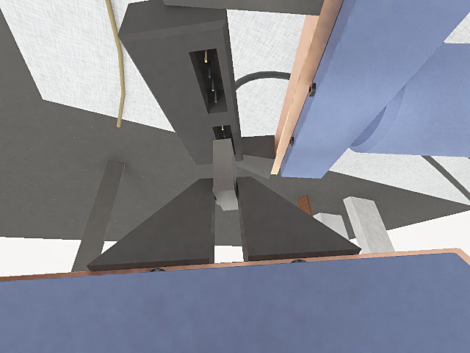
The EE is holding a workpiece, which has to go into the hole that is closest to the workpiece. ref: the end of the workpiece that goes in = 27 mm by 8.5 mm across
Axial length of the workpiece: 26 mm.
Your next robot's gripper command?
It's lined up and straight, so push it straight in.
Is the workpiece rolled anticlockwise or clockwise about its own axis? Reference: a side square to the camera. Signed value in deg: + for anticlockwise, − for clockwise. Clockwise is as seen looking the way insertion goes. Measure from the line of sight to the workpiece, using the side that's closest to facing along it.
6.8
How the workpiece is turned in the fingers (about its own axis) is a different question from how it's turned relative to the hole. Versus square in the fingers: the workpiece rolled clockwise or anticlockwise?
Anticlockwise
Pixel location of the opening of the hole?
(225, 142)
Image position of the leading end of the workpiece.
(225, 154)
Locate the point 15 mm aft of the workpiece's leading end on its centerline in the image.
(227, 179)
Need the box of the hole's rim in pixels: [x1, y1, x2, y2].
[212, 124, 235, 156]
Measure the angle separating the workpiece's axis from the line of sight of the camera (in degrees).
57.8
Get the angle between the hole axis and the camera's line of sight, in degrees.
54.5
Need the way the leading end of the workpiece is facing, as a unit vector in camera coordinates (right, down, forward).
[-0.06, -0.90, 0.43]
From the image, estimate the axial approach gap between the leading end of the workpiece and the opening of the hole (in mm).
7.5
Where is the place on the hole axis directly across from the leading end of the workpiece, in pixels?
(225, 154)
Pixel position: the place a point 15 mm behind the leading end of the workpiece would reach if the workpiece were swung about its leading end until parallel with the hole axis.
(227, 179)
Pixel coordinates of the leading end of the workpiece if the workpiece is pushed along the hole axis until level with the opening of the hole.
(225, 142)
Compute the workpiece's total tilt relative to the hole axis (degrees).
0.1
